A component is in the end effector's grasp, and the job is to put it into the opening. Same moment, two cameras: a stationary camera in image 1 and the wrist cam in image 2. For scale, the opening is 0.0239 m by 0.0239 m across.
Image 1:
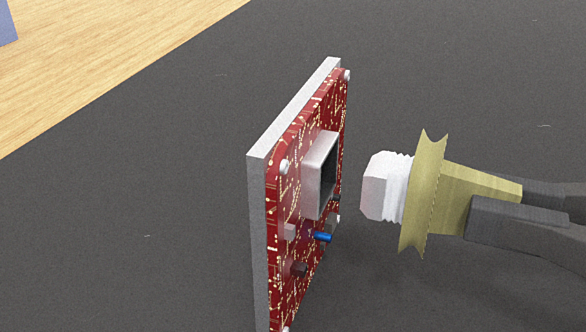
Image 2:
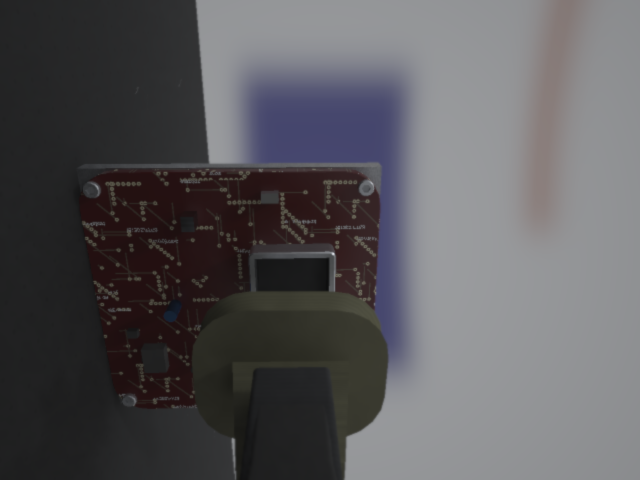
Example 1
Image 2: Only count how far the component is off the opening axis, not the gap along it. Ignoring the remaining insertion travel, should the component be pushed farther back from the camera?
No.
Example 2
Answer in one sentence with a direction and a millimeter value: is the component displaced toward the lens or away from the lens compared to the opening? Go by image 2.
It is displaced 1.8 mm away from the lens.
